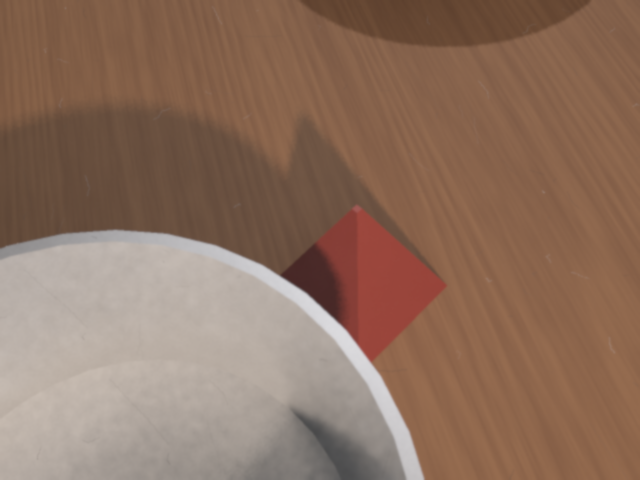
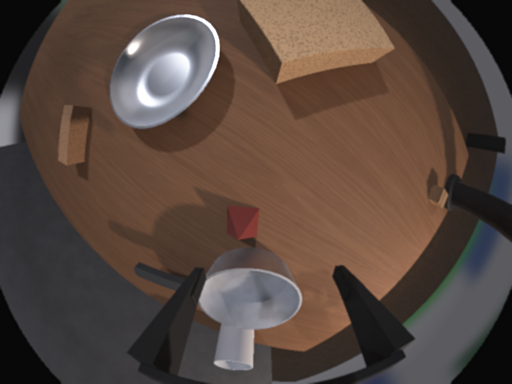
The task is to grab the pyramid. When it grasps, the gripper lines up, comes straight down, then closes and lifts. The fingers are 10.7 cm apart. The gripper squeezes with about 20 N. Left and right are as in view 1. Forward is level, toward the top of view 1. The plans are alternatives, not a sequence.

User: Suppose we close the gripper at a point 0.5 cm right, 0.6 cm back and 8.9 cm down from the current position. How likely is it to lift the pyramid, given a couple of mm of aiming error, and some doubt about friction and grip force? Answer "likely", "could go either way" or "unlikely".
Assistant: could go either way

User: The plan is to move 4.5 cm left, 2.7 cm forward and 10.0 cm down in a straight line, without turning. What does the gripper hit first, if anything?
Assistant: Nothing

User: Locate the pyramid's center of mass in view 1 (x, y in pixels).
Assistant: (356, 269)

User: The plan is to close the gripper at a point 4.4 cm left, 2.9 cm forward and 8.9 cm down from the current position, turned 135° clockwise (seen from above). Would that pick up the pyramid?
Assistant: No

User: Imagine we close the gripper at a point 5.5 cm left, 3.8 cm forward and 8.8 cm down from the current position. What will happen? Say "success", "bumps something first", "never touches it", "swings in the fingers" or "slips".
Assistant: success

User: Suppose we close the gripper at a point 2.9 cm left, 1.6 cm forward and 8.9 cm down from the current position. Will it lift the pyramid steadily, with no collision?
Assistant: Yes

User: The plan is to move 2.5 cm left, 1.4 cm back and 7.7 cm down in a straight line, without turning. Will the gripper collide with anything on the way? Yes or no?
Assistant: No
